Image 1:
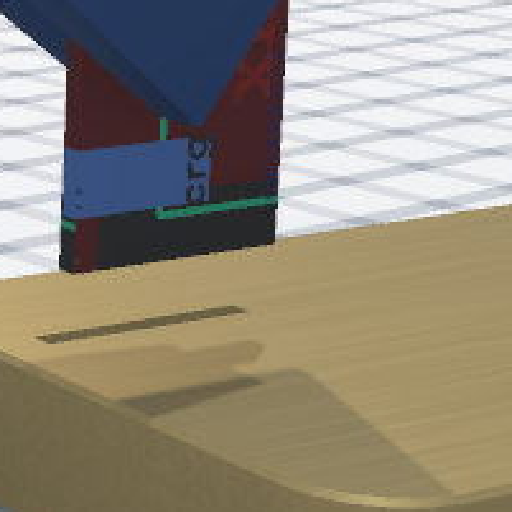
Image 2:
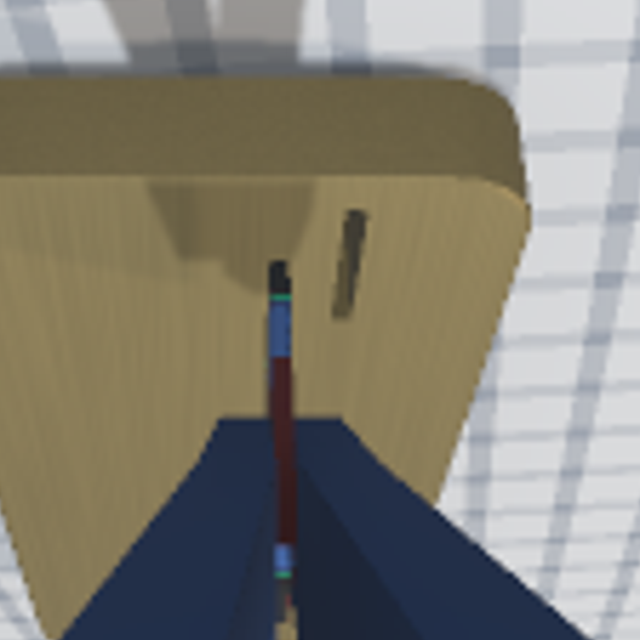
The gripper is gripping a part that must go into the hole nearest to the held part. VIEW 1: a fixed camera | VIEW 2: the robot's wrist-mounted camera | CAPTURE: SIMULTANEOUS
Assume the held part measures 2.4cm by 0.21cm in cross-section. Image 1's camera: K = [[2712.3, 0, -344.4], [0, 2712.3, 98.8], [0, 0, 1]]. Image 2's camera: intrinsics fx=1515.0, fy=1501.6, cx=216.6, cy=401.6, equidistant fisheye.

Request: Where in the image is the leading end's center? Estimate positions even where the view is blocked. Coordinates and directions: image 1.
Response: (168, 257)

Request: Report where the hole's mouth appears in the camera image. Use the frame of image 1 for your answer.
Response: (143, 324)

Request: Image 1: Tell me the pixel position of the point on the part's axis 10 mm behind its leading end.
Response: (174, 152)

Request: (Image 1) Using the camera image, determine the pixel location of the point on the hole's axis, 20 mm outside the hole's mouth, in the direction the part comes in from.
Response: (153, 122)

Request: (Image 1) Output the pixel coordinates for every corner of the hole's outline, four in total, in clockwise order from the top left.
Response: (33, 337), (232, 305), (249, 311), (49, 344)

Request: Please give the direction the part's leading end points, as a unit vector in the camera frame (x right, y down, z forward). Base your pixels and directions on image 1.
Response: [-0.01, 0.98, 0.20]

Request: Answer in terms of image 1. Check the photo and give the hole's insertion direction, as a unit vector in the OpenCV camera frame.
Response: [-0.01, 0.98, 0.20]

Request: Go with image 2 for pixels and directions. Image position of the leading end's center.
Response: (276, 317)

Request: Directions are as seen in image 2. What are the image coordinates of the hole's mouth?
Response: (348, 268)

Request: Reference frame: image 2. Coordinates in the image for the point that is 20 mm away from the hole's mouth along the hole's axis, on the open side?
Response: (356, 421)

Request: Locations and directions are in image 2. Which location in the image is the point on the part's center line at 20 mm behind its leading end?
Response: (280, 481)

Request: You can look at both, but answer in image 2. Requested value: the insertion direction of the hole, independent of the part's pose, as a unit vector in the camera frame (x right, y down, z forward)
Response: [0.00, -0.89, 0.45]

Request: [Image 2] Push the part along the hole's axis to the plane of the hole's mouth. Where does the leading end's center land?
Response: (274, 247)

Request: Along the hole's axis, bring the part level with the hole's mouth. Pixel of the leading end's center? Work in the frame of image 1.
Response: (164, 354)

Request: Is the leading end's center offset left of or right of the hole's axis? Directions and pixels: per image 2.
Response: Left

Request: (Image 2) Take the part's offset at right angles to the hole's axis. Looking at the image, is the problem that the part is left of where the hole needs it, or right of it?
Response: It's left of it.

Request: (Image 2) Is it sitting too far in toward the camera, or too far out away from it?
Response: Too far in toward the camera

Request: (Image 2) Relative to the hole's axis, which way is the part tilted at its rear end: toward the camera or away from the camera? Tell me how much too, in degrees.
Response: 0°

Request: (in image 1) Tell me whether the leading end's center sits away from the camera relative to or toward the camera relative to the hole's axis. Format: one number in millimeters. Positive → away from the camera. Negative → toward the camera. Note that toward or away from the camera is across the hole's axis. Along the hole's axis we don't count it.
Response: -10

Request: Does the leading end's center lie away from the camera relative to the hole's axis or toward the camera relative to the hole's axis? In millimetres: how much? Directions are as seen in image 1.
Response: 10 mm toward

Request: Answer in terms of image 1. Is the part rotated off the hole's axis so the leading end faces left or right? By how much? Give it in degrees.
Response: 0°
